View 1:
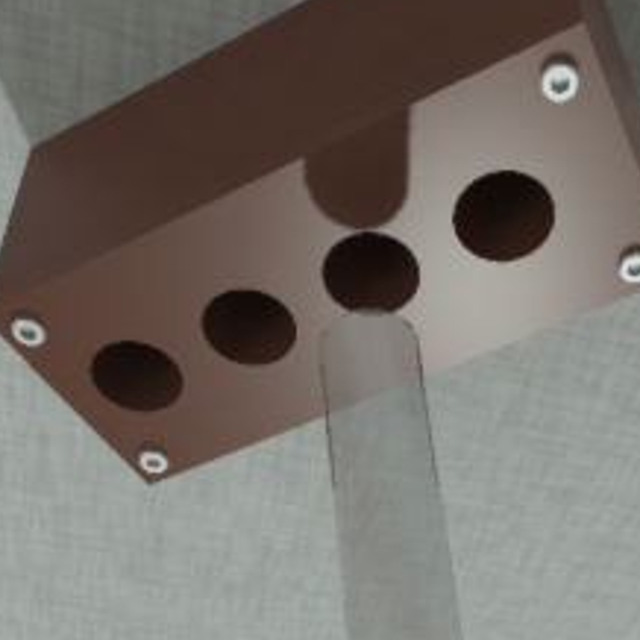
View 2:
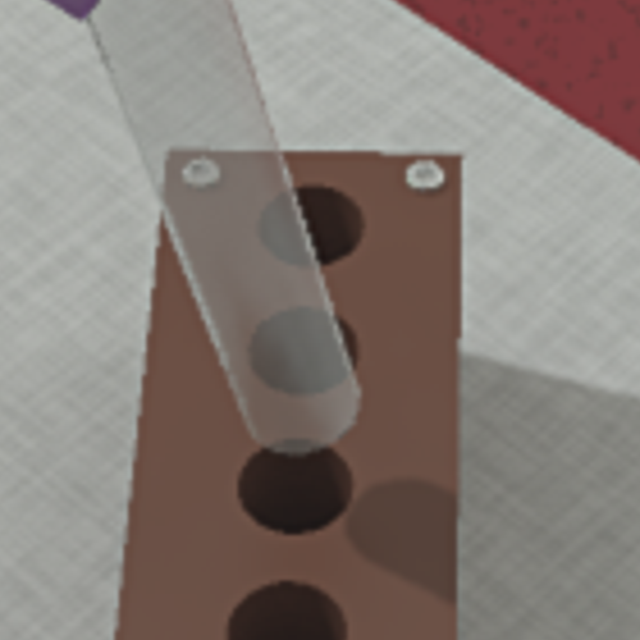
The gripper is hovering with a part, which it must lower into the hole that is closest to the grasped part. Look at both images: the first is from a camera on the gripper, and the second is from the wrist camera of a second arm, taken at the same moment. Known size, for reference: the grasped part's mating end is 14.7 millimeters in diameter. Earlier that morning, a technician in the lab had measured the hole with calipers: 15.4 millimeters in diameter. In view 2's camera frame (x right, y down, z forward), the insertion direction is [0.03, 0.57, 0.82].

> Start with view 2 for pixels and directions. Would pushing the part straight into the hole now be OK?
Not yet. Swing the part's back end 10° right, pivoting on its tip. Move the part 0.0016 m left and 0.0008 m away from the camera. Then guide it straight in.
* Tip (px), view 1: (367, 342)
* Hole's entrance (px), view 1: (371, 275)
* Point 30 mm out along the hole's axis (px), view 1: (368, 409)
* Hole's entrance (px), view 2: (295, 485)
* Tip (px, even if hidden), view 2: (303, 409)
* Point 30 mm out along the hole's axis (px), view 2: (286, 347)
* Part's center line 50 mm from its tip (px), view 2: (210, 153)
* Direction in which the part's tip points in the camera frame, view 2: [0.20, 0.54, 0.82]
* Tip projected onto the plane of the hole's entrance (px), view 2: (308, 490)
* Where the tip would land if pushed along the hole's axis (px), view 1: (369, 265)
